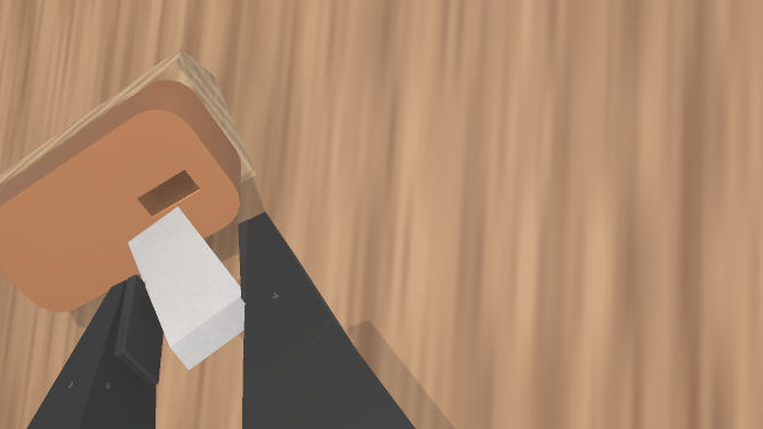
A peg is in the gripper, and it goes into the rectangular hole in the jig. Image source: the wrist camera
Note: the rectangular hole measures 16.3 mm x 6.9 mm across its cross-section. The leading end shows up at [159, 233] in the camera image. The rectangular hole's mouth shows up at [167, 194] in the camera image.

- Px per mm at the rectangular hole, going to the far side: 3.1
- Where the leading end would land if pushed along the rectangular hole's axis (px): [168, 192]
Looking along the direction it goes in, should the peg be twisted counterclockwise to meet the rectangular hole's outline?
Yes.
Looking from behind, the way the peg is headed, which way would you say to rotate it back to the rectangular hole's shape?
Counterclockwise.
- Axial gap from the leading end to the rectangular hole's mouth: 20.1 mm
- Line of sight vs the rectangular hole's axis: 31 deg
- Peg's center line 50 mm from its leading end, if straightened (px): [124, 385]
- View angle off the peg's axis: 20 deg
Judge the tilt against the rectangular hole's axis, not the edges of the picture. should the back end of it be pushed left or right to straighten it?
left
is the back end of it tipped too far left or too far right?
right
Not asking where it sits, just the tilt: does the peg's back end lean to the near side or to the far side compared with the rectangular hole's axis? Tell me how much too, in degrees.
Near side, 19 deg
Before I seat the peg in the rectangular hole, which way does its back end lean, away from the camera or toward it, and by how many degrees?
Toward the camera, by 19 degrees.
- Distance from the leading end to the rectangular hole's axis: 0.6 mm
